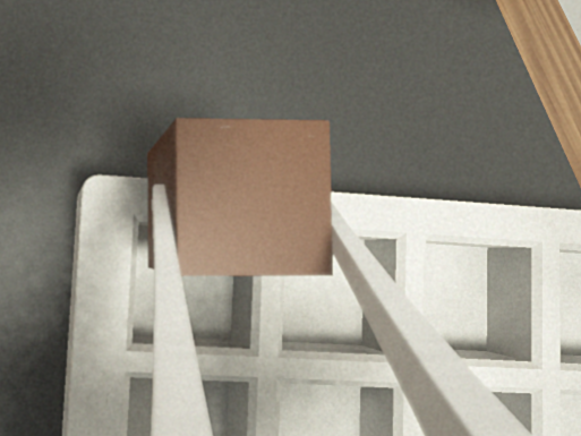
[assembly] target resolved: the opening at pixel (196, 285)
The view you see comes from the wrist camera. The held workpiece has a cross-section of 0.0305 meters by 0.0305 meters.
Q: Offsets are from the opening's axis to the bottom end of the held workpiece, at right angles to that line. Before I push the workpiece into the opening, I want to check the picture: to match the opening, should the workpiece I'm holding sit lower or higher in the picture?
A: lower
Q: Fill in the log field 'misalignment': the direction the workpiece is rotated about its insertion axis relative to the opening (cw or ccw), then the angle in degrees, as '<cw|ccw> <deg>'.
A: ccw 3.4
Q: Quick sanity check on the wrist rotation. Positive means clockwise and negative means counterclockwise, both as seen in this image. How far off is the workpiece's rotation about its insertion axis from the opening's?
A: -3.4°
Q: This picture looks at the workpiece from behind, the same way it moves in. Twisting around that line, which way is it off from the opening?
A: Counterclockwise.
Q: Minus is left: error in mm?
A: 1 mm
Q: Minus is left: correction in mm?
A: -1 mm
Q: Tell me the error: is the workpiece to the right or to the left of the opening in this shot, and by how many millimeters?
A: To the right, 1 millimeter
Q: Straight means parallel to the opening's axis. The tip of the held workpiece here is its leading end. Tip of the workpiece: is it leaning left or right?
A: Right.
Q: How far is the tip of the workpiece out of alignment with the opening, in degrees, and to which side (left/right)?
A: 2.2 degrees, right
